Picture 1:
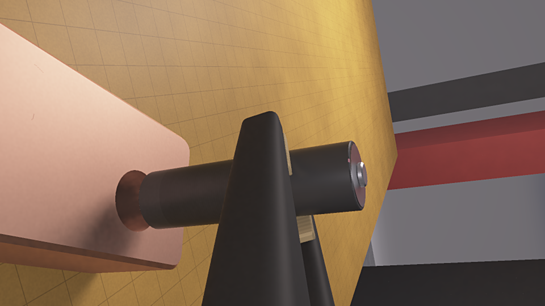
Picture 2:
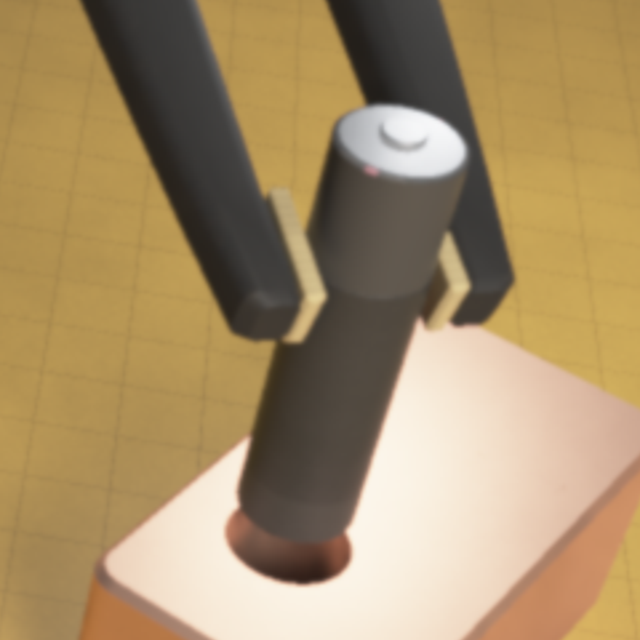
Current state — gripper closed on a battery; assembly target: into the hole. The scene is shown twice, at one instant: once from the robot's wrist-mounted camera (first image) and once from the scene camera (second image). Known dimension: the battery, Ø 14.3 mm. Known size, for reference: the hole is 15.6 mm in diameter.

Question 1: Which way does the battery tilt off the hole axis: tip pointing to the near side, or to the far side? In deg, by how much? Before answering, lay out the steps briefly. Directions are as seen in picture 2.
Tip at (294, 504)
50 mm back along its center line: (401, 140)
If it were straight, that would be at (401, 140)
The difference has a component of 0.0 px to the near side
At about 5.04 px/mm, that's 0.0 / 5.04 = 0.0 mm
Its rear end leans asin(0.0 / 50) = 0° that way
=> 0 degrees
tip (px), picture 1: (157, 200)
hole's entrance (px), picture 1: (137, 200)
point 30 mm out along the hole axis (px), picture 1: (244, 187)
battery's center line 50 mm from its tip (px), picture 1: (358, 175)
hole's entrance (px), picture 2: (288, 540)
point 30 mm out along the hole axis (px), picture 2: (347, 341)
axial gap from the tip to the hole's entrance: 5.8 mm
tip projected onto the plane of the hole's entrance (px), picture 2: (284, 540)
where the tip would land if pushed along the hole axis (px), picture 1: (138, 202)
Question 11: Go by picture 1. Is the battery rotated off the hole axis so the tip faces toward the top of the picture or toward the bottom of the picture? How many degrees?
0 degrees
